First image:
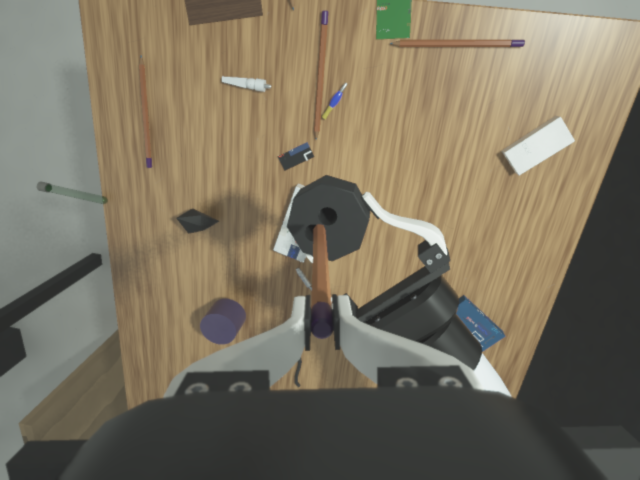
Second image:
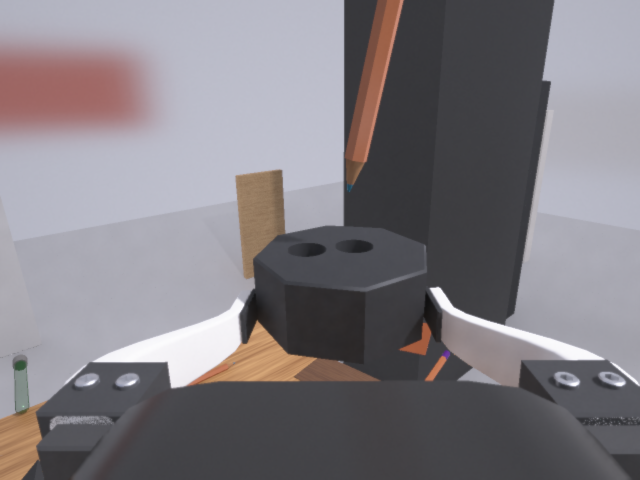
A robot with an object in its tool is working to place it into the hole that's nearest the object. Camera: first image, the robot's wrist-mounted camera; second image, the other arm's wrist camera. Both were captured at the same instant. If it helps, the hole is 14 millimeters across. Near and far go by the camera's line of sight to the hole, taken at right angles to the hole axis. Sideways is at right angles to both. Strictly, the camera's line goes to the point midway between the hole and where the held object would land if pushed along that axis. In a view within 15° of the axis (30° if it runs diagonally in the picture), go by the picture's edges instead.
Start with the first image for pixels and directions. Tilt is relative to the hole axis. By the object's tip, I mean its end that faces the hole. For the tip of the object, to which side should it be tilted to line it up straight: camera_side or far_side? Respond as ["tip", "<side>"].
["tip", "camera_side"]
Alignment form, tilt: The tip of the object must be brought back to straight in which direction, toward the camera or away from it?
The tip must be brought back 10° toward the camera.
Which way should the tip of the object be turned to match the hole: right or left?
Right
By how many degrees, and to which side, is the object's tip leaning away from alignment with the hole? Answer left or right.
6 degrees, left
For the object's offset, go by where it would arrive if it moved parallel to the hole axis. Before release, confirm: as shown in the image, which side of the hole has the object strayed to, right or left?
Left
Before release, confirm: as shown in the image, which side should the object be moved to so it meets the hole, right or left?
Right
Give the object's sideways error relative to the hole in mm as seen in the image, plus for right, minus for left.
-3 mm
